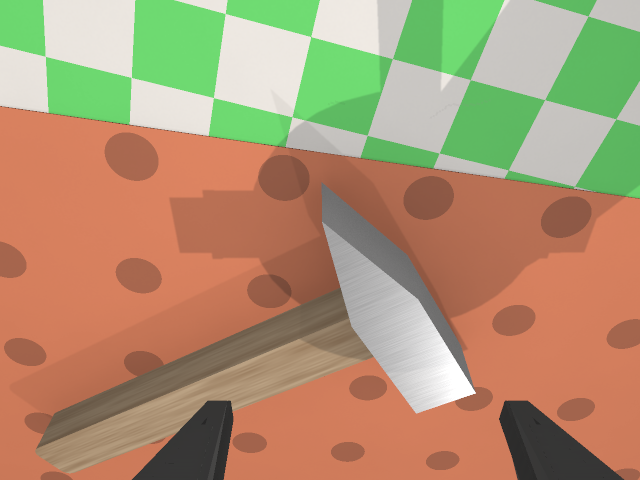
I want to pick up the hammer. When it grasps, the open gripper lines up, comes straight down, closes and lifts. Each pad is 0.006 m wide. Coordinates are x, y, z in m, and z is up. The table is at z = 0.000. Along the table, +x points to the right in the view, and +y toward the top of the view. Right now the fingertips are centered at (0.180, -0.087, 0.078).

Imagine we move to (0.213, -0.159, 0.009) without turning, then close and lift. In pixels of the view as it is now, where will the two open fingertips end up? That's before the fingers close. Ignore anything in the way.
(354, 378) and (496, 378)

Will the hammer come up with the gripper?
No.

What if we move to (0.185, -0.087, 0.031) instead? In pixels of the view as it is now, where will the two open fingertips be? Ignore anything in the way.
(273, 274) and (471, 273)

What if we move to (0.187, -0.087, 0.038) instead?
(276, 289) and (482, 288)

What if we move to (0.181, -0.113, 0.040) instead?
(261, 358) and (449, 358)
